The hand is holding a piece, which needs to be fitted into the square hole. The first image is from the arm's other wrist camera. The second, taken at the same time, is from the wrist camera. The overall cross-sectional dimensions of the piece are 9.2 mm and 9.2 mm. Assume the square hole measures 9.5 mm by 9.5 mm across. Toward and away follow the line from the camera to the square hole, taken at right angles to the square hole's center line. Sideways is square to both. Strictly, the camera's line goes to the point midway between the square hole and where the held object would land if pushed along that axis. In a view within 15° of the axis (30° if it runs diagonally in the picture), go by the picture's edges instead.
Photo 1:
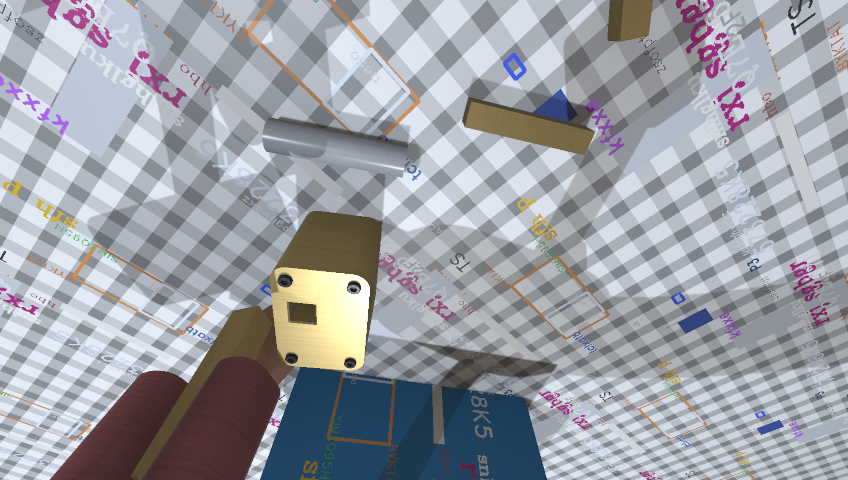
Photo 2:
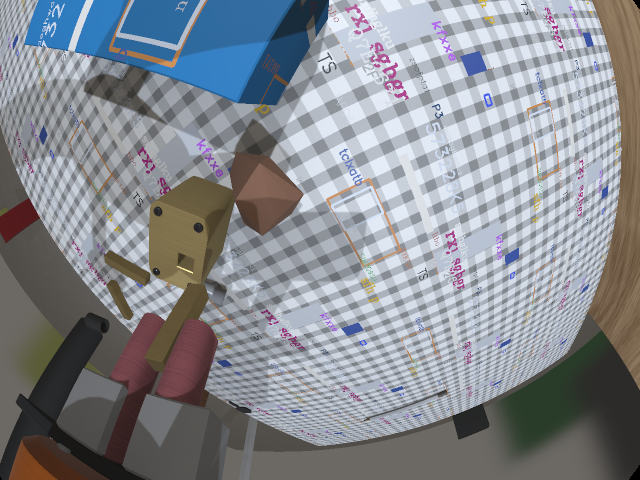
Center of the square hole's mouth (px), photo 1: [302, 313]
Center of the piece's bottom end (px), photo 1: [253, 316]
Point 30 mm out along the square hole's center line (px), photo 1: [271, 386]
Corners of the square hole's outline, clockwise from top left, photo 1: [288, 302], [315, 305], [315, 323], [289, 321]
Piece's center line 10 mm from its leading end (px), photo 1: [240, 341]
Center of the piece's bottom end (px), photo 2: [199, 290]
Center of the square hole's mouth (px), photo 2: [185, 263]
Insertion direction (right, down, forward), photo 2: [0.02, -0.49, 0.87]
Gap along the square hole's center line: 9 mm
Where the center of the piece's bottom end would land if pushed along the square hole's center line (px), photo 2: [205, 279]
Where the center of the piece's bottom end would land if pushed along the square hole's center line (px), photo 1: [264, 298]
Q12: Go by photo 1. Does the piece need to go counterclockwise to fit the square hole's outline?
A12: No
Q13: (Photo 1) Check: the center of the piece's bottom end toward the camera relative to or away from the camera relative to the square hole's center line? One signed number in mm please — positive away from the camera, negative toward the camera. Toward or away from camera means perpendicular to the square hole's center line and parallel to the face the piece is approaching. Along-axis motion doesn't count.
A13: -1
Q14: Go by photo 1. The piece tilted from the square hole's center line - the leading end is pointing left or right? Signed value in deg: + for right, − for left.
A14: -1
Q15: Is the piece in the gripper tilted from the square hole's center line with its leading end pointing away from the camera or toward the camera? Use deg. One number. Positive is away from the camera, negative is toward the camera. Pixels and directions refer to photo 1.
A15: -2
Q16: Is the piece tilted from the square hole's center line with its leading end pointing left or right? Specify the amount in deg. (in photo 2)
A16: Right, 1°
